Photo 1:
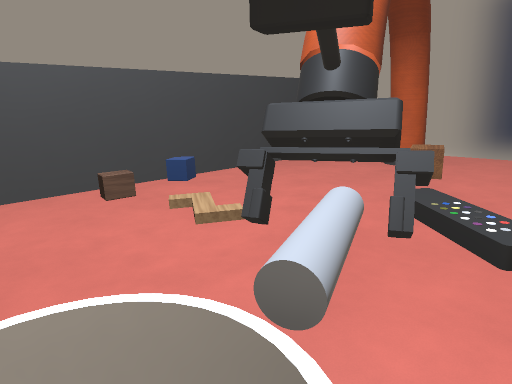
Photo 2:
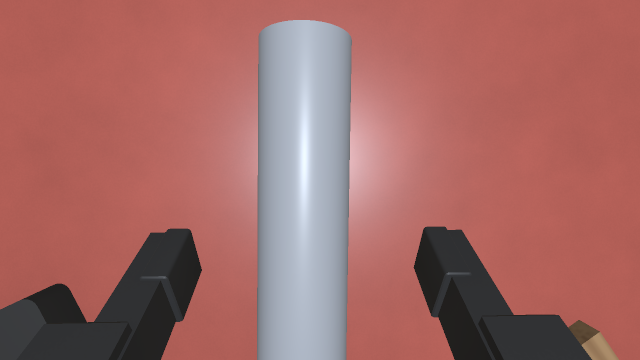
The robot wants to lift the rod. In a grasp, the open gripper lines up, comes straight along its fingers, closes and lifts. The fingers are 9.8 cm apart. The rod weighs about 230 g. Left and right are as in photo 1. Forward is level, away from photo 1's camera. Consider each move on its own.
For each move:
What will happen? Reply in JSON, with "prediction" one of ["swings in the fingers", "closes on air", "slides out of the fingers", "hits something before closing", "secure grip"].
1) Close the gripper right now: {"prediction": "secure grip"}
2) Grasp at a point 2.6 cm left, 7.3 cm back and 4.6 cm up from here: {"prediction": "closes on air"}
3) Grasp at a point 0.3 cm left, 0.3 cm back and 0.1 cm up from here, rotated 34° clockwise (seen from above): {"prediction": "slides out of the fingers"}
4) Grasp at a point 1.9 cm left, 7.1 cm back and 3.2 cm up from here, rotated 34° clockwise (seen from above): {"prediction": "closes on air"}
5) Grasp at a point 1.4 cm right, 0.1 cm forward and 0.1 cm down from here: {"prediction": "secure grip"}
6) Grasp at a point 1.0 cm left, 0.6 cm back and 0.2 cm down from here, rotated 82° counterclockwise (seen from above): {"prediction": "hits something before closing"}
